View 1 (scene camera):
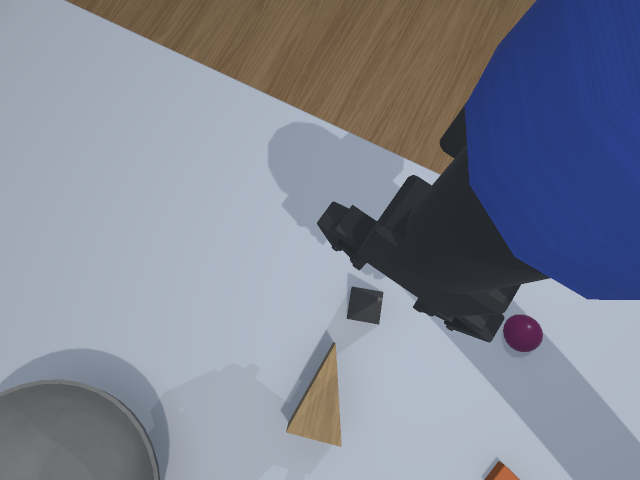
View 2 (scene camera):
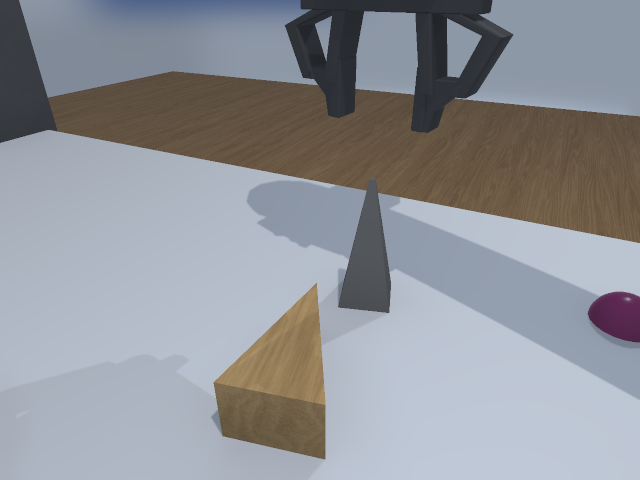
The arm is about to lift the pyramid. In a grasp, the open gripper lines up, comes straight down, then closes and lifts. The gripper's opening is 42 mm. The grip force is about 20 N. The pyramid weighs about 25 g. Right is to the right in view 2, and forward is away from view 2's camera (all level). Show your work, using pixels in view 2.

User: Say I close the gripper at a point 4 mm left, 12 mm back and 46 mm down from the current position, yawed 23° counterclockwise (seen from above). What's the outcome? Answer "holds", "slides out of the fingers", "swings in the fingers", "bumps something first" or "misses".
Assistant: Open fingertips: (333, 205) and (408, 212)
Their height above the table: 60 mm
Way in: clear.
The fingers overlap it by 18 mm from their tips.
Width at the pads: 9 mm
Once gripped, the pads press on it about 10° from head-on.
Weight: about 25 g
Center of mass: (367, 266), 0 mm horizontally from the middle of where it's gripped
The pads can hold that.
Answer: holds
